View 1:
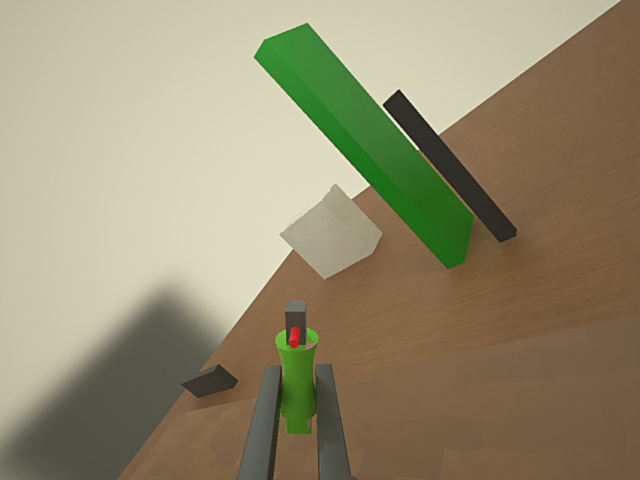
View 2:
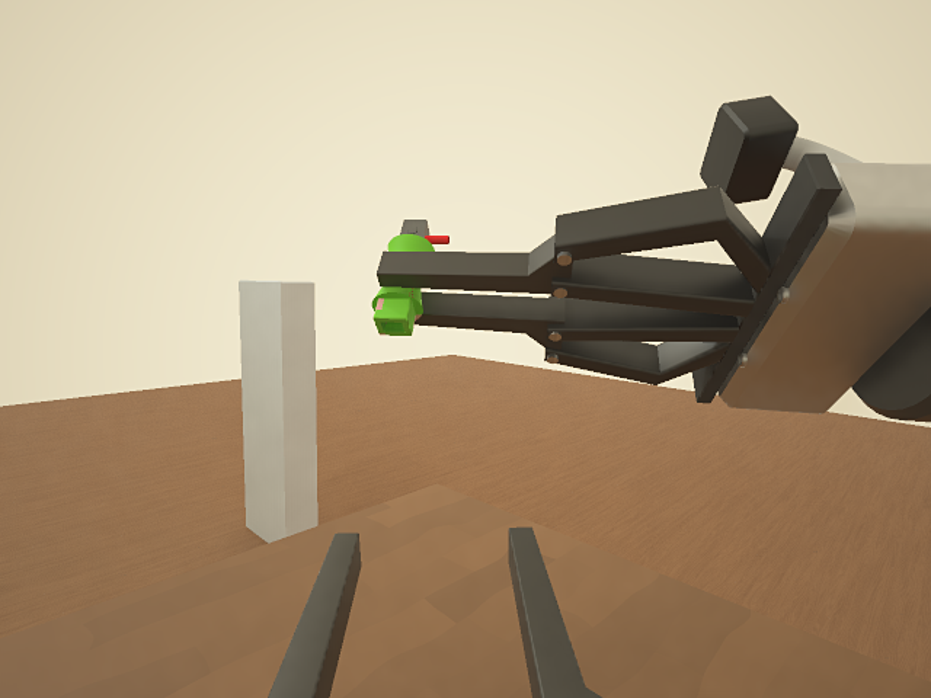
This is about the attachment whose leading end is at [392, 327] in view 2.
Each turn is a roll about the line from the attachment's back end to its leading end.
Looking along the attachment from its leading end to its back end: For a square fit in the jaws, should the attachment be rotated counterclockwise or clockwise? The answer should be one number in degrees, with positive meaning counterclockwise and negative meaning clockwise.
-2
